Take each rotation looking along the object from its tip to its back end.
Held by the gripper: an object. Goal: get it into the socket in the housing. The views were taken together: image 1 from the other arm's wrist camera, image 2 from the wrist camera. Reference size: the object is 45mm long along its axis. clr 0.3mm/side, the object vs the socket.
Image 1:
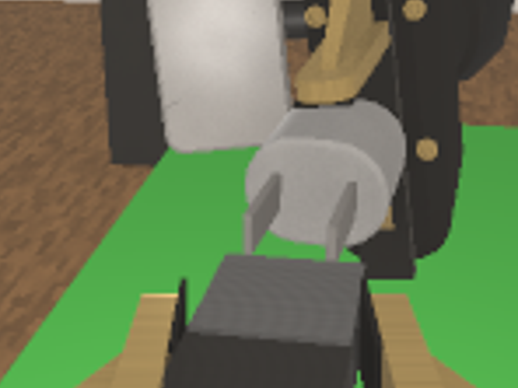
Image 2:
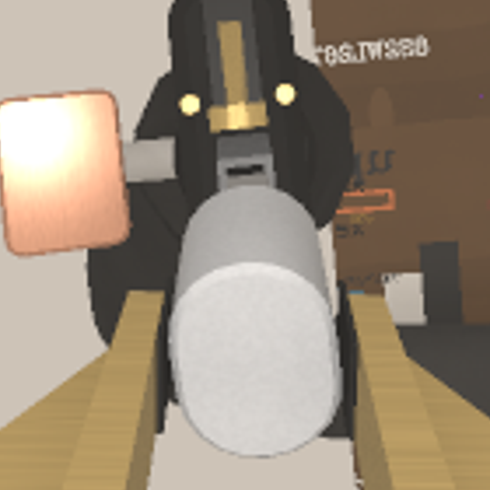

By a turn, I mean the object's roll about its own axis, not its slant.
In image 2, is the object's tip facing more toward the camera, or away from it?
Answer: Away

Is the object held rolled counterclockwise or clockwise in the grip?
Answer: Clockwise
